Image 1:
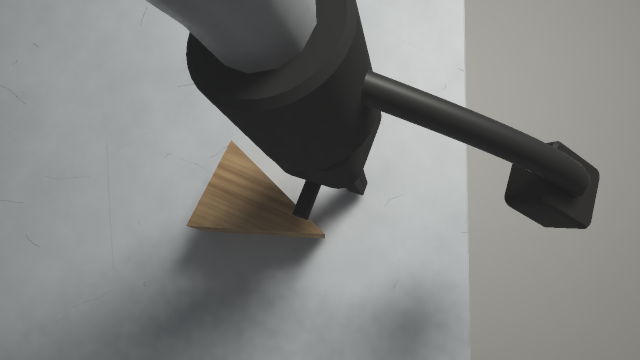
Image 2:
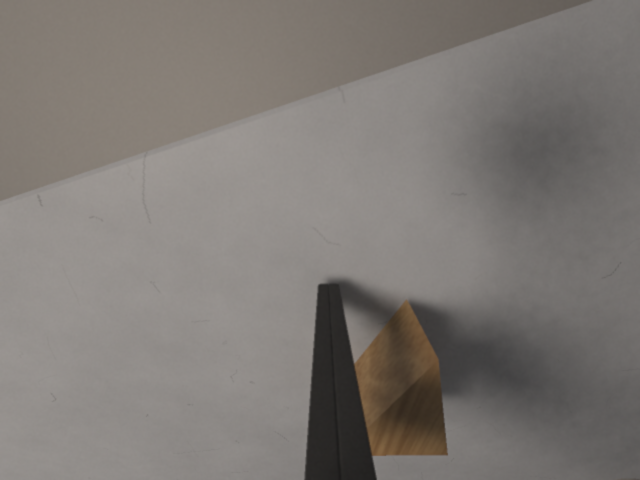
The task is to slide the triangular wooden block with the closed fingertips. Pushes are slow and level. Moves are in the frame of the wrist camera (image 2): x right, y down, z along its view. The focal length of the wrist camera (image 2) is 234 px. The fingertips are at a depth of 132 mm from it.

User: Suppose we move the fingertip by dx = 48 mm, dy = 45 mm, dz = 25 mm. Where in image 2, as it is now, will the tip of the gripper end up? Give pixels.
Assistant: (398, 348)

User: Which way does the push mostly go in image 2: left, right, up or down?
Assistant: right

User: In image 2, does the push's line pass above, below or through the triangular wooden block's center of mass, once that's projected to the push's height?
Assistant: Above it

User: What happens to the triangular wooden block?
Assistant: It slides, and turns clockwise by about 25° (seen from above).

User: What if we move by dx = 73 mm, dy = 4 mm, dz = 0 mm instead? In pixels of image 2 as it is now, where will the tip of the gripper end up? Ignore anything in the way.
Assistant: (457, 295)

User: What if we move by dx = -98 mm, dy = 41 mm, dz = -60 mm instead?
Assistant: (14, 465)
